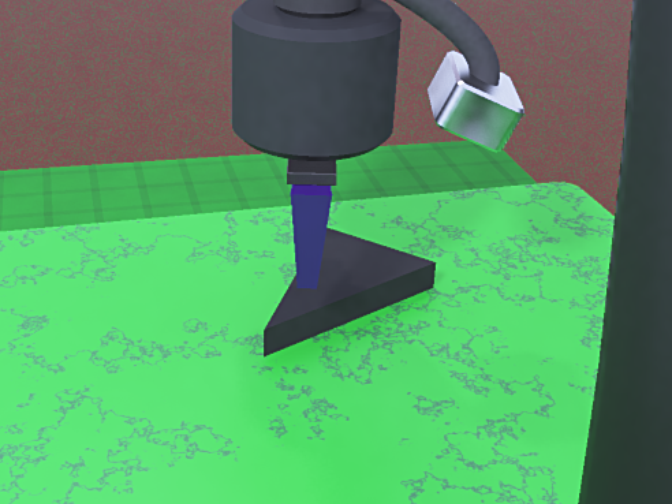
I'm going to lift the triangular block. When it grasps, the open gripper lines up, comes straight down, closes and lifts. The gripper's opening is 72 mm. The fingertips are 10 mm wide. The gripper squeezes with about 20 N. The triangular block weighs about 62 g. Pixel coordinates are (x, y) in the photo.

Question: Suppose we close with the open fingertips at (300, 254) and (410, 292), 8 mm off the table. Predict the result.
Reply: It's held firmly, and lifts cleanly.
